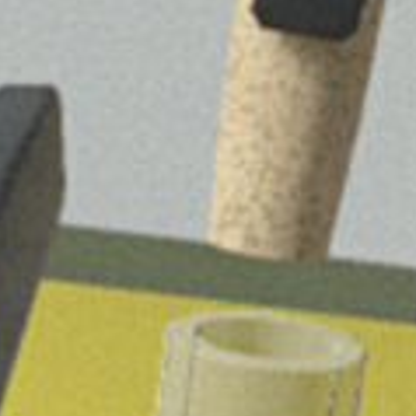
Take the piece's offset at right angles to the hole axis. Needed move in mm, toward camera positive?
4.2 mm
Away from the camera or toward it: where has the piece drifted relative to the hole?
Away from it
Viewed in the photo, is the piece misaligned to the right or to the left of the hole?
Left
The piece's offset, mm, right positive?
-1.5 mm
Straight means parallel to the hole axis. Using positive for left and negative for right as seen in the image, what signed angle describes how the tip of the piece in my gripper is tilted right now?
2°
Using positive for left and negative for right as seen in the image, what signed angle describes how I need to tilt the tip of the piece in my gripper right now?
-2°
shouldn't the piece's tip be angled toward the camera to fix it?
no
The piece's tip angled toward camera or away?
toward
